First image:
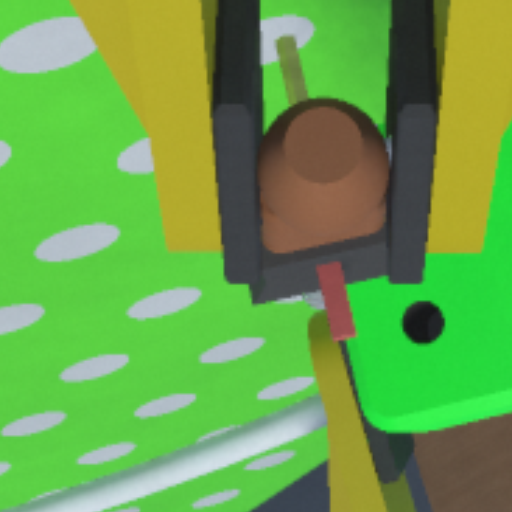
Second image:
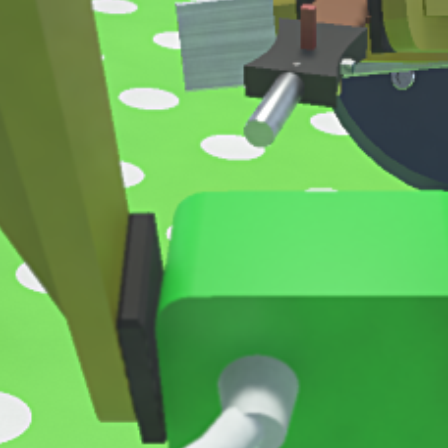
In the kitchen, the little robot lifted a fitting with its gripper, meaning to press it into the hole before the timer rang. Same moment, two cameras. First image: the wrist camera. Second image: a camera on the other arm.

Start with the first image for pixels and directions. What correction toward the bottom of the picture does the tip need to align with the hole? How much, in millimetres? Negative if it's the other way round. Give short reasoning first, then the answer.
Tip at (323, 287), hole at (423, 322)
Gap along the axis ≈ 29.0 mm
Pushed straight in, it lands at (400, 308)
Its miss has a component of 14.6 px toward the top of the picture
Scale that way ≈ 10.46 px/mm
Offset = 14.6 / 10.46 = 1.4 mm
So: 1.4
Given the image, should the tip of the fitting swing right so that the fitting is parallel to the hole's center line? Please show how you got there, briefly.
Tip at (323, 287)
30 mm back along its center line: (323, 216)
If it were straight, that would be at (204, 255)
The difference has a component of 113.4 px right
At about 14.64 px/mm, that's 113.4 / 14.64 = 7.7 mm
Its rear end leans asin(7.7 / 30) = 15° that way, so its tip points left
So: Yes
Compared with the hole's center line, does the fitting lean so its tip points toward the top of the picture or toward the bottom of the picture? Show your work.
Tip at (323, 287)
30 mm back along its center line: (323, 216)
If it were straight, that would be at (204, 255)
The difference has a component of 38.2 px toward the top of the picture
At about 15.31 px/mm, that's 38.2 / 15.31 = 2.5 mm
Its rear end leans asin(2.5 / 30) = 5° that way, so its tip points toward the bottom of the picture
So: Down
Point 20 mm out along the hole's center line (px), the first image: (374, 310)
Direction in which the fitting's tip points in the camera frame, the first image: [0.01, 0.22, 0.98]
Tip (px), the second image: (258, 134)
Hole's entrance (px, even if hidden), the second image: (265, 269)
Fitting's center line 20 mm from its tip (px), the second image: (308, 60)
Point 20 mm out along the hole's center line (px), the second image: (271, 160)
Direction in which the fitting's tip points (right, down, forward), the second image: [-0.28, 0.60, -0.75]
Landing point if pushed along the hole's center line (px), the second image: (247, 285)
